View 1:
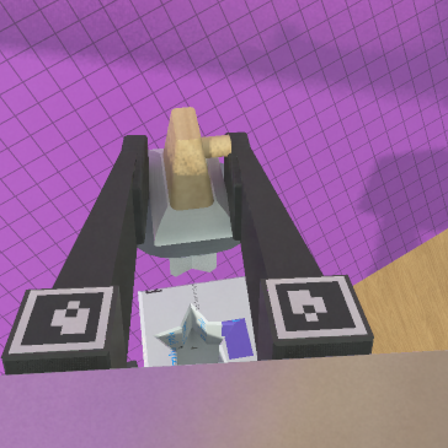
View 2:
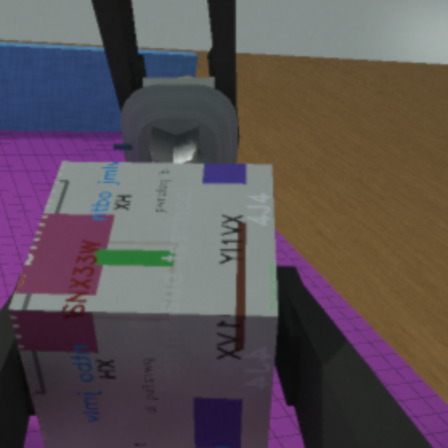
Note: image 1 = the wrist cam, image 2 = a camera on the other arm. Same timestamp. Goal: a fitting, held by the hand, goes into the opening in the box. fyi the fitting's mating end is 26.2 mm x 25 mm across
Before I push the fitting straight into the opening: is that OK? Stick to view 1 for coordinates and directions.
Not yet. Move the fitting 2.1 mm to the right and 5.6 mm toward the viewer. Then push it straight in.
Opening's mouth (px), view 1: x=197, y=341
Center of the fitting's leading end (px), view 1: x=189, y=255
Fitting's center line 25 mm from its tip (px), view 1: x=188, y=210
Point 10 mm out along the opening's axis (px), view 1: x=196, y=328
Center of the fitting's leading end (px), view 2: x=173, y=181
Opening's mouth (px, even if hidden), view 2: x=162, y=267
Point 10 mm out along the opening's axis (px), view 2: x=165, y=245
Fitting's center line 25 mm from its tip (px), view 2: x=179, y=143
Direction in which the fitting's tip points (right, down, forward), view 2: [-0.06, 0.65, -0.75]
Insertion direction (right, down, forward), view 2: [-0.06, 0.66, -0.75]
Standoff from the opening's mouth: 51.7 mm
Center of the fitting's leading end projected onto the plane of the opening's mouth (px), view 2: x=158, y=283
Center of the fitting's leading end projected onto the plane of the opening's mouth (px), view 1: x=191, y=329
